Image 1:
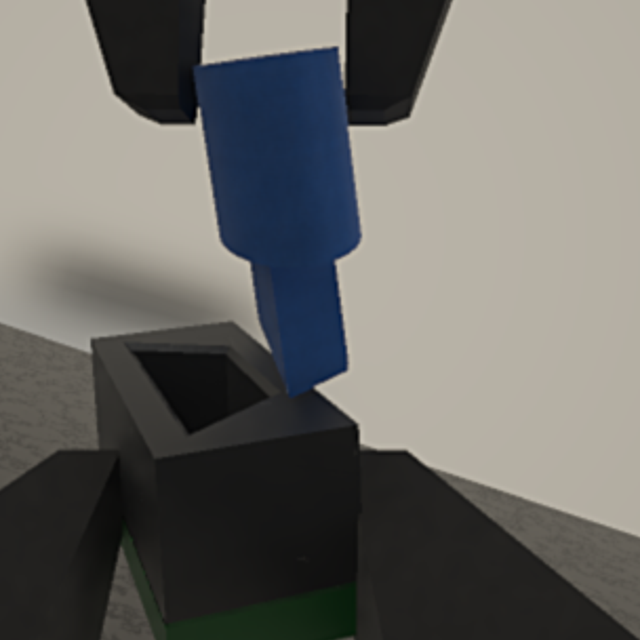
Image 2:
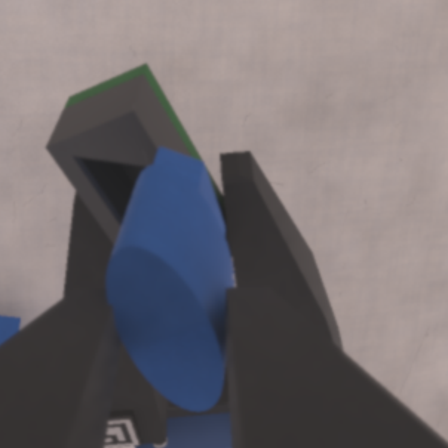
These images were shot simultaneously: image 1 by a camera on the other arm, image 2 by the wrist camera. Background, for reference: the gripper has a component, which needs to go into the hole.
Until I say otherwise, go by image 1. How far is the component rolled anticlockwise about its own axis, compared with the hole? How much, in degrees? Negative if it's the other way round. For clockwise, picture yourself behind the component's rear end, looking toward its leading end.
-11
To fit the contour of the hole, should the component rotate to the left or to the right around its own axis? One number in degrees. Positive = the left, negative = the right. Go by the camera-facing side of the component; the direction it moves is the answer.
-11
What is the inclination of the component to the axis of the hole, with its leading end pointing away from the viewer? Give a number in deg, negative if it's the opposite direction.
2
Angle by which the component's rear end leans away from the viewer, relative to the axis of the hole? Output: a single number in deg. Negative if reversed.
-2
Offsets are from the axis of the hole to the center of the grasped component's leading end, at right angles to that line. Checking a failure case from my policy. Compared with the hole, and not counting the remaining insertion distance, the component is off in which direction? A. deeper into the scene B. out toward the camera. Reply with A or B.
A
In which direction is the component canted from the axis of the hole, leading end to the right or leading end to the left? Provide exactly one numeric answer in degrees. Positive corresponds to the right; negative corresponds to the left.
6
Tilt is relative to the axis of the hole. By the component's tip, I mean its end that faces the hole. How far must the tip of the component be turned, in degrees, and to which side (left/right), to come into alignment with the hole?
6 degrees, left
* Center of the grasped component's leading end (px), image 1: [303, 354]
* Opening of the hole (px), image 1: [202, 374]
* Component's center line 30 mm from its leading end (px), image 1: [271, 120]
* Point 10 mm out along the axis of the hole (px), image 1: [198, 295]
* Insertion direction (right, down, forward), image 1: [0.04, 0.99, 0.16]
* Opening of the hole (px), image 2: [143, 212]
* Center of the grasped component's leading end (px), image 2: [197, 196]
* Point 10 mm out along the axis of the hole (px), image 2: [137, 241]
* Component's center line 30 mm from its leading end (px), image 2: [174, 302]
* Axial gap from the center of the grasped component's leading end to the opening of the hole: 0.9 mm
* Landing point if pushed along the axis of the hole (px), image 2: [197, 194]
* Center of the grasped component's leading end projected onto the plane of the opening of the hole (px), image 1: [304, 361]
